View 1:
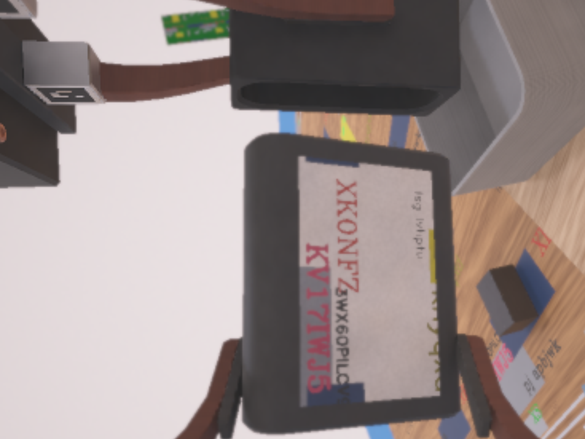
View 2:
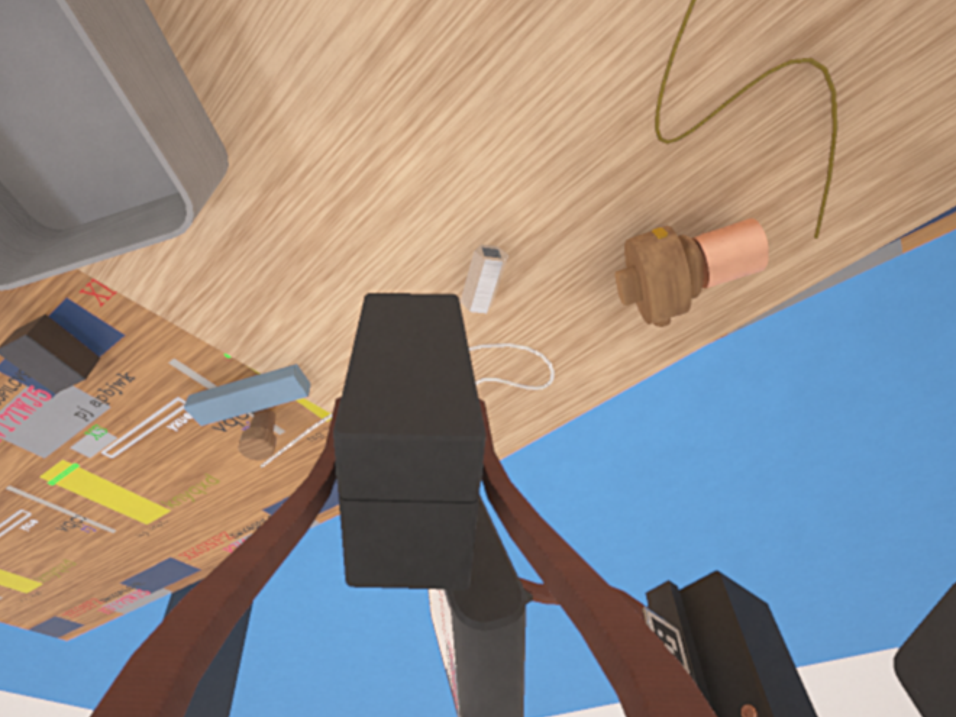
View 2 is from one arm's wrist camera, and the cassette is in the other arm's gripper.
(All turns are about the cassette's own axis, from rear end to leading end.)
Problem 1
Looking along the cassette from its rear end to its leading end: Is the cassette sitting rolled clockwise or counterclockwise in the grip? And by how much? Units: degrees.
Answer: Clockwise, 25.0°

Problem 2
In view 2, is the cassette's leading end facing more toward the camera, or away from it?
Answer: Toward
